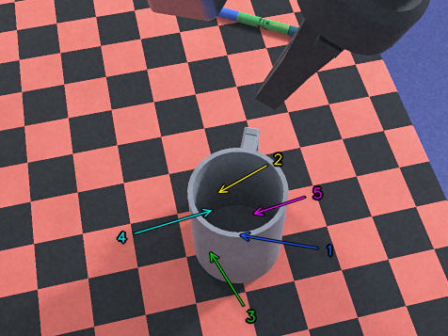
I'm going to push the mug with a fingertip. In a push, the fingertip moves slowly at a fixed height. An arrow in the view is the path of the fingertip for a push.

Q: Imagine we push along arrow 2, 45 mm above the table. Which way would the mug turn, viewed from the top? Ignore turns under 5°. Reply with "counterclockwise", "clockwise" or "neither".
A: counterclockwise
